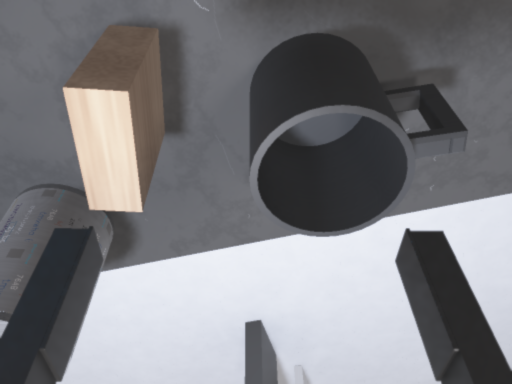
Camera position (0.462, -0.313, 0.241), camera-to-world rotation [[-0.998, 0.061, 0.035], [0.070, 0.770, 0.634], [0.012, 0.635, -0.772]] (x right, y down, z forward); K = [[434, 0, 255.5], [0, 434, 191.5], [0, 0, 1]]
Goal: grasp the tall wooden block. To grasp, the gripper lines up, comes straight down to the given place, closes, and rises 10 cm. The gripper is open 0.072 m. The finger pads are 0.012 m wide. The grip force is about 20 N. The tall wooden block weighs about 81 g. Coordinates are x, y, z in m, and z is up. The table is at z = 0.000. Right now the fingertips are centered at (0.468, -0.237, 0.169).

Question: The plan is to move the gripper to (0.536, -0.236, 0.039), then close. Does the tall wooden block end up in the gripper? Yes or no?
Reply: Yes
